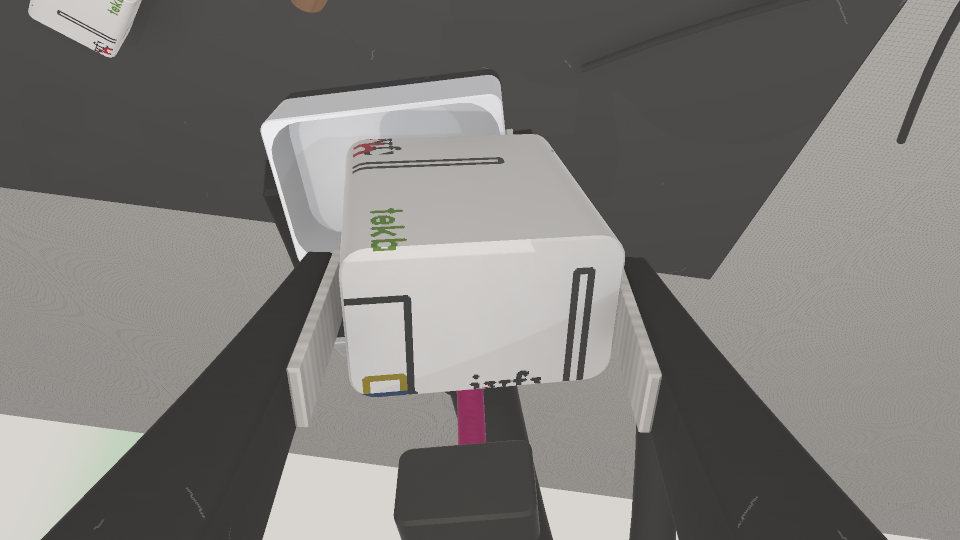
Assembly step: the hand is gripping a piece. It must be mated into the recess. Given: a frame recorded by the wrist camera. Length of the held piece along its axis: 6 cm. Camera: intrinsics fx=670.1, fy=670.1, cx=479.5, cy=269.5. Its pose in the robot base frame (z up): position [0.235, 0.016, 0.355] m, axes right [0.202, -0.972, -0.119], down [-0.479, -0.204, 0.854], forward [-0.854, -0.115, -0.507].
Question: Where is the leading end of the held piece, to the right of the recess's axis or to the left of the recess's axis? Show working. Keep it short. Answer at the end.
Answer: Leading end at (450, 197), recess at (393, 186)
Gap along the axis ≈ 4.3 mm
Pushed straight in, it lands at (451, 190)
Its miss has a component of 57.4 px to the right
Scale that way ≈ 3.67 px/mm
Offset = 57.4 / 3.67 = 15.6 mm
Final answer: right
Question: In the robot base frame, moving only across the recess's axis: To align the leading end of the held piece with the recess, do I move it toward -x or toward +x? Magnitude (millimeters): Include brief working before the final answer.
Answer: Move to the right ≈ -15.7 mm, along [0.01, -1.00, -0.01]
Move further from the camera ≈ 2.4 mm, along [-0.87, -0.02, 0.49]
x: -15.7 × 0.01 + 2.4 × -0.87 = -2.2 mm
Final answer: -x, 2.2 mm
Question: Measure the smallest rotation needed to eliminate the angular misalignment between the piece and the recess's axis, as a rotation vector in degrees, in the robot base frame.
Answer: [-7, -3, 4]
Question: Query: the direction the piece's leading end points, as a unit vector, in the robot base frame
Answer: [-0.53, 0.15, -0.84]
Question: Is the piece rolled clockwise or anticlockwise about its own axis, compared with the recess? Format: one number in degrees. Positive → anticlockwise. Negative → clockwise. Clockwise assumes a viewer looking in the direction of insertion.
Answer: -8
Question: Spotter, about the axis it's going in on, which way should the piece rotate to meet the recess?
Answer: Counterclockwise
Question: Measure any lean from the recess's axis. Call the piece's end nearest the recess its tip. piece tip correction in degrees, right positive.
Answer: 9
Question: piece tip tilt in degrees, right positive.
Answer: -9
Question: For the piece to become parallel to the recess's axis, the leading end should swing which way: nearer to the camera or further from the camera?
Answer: nearer
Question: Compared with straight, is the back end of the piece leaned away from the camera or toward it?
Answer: Toward the camera
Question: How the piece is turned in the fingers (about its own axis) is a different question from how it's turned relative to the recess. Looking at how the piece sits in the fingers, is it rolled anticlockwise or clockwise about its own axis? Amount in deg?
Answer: 0°
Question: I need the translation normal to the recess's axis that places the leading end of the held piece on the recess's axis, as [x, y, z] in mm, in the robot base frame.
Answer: [-2.3, 15.6, 1.3]
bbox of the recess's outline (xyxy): [263, 98, 512, 263]
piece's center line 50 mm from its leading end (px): (477, 294)
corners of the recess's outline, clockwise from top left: (263, 126), (496, 98), (512, 242), (303, 263)
